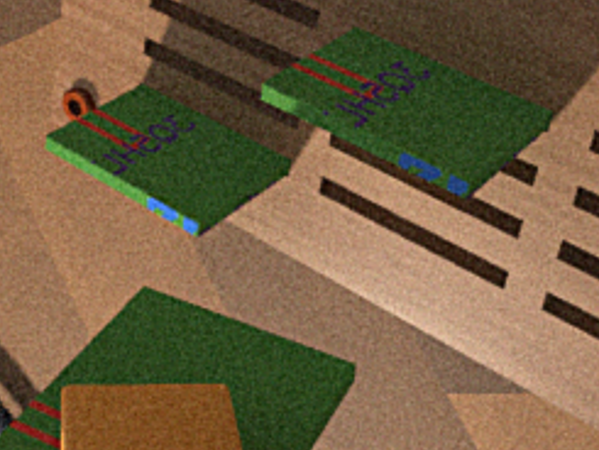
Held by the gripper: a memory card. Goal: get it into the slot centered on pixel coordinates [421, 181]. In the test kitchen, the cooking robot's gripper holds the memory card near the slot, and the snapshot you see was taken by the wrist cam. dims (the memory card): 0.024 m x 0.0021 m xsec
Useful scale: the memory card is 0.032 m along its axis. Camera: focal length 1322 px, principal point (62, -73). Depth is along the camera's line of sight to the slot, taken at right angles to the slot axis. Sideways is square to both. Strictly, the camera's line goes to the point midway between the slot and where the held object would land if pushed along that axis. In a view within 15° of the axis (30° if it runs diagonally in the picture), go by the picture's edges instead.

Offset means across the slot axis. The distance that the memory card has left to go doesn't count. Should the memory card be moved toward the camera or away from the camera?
toward the camera
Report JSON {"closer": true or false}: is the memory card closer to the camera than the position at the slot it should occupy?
{"closer": false}
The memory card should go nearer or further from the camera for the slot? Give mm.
Nearer, 8.2 mm.
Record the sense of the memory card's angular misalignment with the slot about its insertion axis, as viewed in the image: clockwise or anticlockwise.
anticlockwise
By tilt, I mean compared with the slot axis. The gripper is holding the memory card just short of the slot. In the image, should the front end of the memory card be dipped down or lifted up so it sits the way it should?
down
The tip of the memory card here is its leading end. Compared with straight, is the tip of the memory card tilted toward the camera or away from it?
The tip is tilted 6° away from the camera.
